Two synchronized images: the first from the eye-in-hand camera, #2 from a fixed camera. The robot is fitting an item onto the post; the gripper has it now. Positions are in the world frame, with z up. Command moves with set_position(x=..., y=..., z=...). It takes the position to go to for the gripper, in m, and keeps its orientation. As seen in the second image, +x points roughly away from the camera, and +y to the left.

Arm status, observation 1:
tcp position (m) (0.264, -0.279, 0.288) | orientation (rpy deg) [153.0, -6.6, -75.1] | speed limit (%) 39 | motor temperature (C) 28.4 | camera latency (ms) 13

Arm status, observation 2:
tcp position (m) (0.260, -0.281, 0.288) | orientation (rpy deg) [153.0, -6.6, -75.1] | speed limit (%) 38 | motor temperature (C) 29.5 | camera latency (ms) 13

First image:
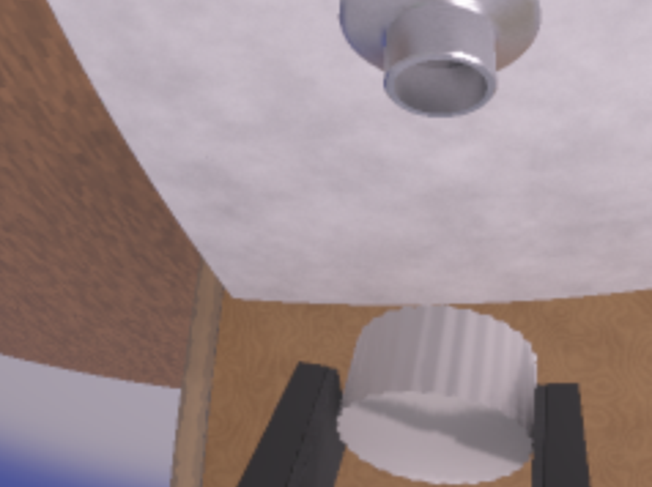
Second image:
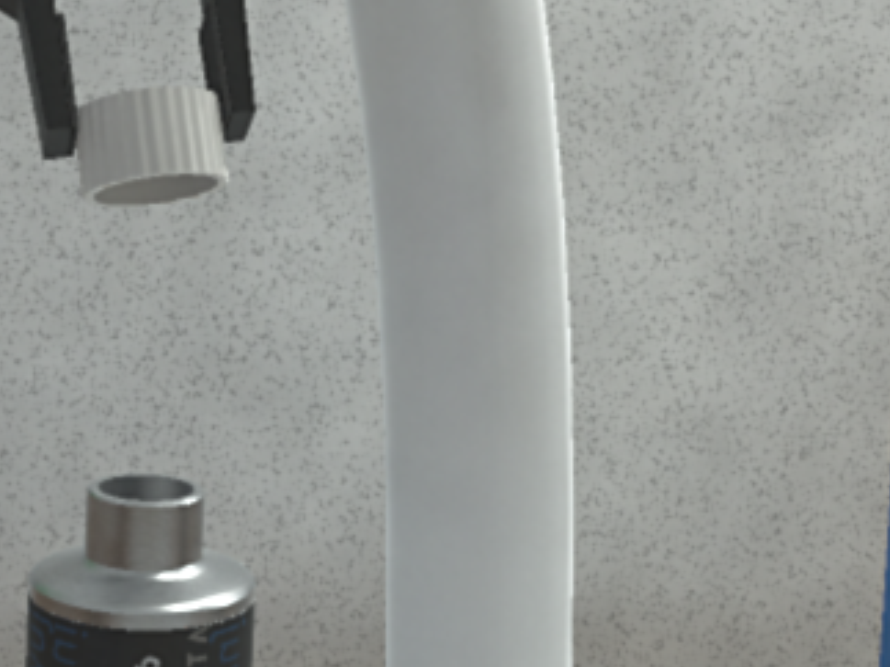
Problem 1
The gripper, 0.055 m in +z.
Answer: set_position(x=0.260, y=-0.281, z=0.343)
